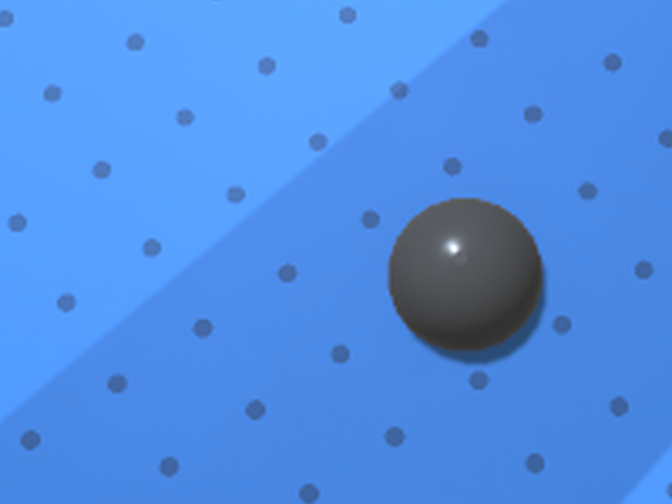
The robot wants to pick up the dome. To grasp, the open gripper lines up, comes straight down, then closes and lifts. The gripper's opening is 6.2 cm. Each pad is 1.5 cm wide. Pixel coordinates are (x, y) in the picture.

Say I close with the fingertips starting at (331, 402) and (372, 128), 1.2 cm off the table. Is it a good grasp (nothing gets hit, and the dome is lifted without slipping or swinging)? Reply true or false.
false
